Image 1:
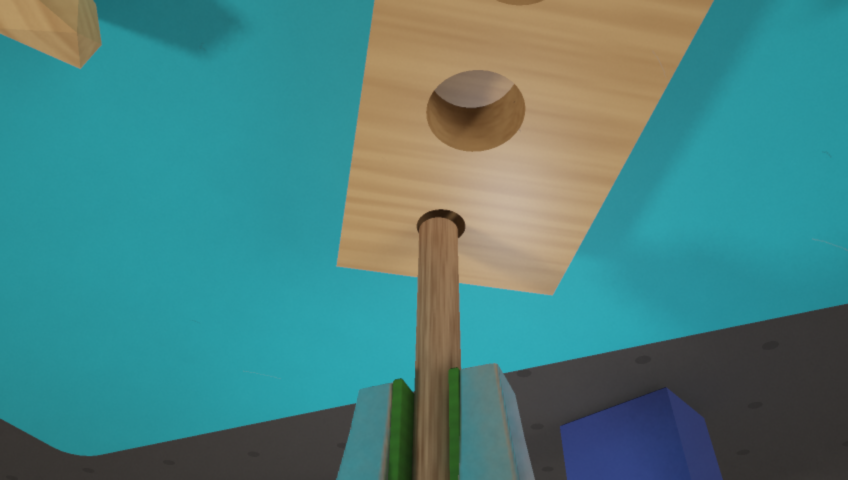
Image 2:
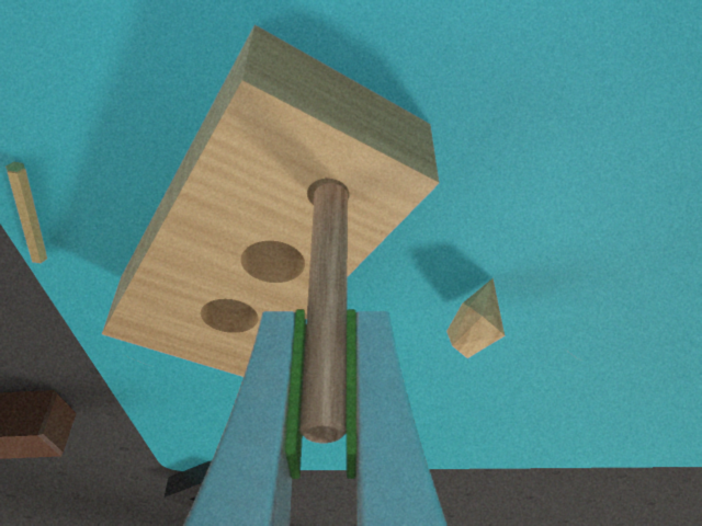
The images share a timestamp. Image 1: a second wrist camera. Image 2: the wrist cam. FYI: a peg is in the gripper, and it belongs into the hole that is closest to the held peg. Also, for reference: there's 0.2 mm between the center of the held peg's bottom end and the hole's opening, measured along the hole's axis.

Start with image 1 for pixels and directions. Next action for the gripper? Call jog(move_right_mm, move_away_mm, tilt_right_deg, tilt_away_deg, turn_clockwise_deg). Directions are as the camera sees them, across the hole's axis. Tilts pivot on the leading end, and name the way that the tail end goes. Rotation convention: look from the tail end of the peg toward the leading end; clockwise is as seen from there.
jog(0.5, -0.5, 0, 0, 0)
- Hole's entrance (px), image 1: (441, 226)
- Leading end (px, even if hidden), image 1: (438, 228)
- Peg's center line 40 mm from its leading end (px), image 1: (438, 411)
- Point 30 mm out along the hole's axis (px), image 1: (441, 354)
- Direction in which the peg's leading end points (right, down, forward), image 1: [0.02, -0.73, 0.68]
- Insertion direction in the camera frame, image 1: [0.02, -0.73, 0.68]
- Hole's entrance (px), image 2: (328, 194)
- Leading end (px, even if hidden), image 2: (331, 194)
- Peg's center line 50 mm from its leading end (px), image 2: (324, 388)
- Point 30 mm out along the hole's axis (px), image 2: (324, 297)
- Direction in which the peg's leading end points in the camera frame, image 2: [0.00, -0.75, 0.66]
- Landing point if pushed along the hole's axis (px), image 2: (331, 193)
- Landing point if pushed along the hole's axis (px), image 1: (438, 228)
